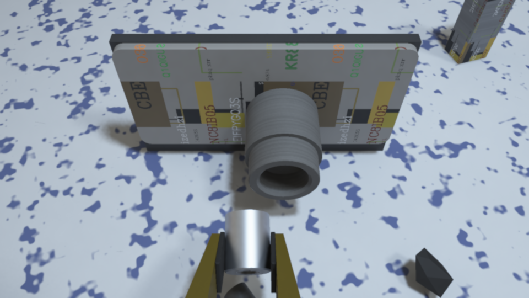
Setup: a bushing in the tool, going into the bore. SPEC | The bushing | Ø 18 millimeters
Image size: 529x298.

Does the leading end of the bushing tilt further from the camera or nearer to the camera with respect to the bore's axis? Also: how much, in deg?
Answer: nearer, 14°
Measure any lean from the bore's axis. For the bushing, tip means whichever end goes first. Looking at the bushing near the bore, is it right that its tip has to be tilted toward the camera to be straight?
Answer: No
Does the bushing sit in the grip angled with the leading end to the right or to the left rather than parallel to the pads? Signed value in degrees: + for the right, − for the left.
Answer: -2
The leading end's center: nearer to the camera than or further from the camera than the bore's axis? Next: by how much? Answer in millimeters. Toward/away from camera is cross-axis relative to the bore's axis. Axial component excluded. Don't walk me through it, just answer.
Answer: nearer, 5 mm
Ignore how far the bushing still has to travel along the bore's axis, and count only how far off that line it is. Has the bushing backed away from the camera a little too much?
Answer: No
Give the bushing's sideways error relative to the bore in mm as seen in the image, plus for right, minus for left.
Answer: -16 mm
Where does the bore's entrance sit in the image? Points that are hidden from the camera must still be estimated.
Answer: [284, 181]
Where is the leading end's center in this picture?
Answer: [247, 215]
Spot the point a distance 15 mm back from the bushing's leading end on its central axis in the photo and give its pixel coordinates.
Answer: [247, 253]
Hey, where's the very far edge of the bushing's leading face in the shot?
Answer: [248, 221]
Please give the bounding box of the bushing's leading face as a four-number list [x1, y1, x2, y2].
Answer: [225, 209, 269, 221]
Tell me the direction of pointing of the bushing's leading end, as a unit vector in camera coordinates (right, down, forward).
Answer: [-0.03, -0.91, 0.41]
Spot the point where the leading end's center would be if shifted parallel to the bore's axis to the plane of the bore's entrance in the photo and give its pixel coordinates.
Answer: [248, 175]
